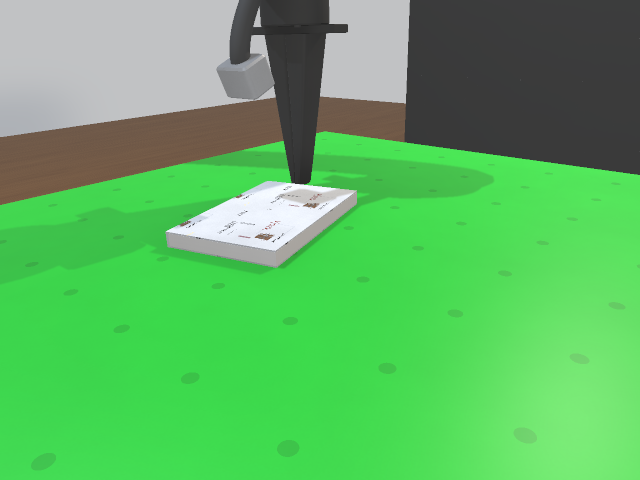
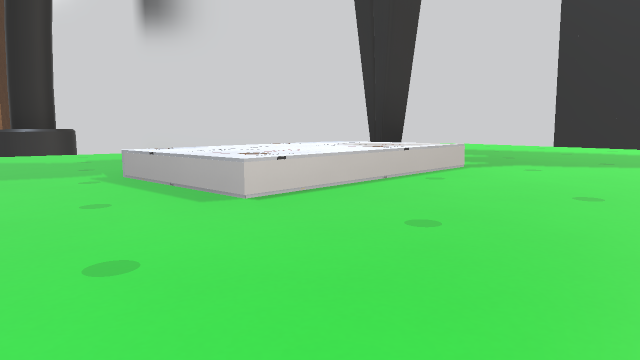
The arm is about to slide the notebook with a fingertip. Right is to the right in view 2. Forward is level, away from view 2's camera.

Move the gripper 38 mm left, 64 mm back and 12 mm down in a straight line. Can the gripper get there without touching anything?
No
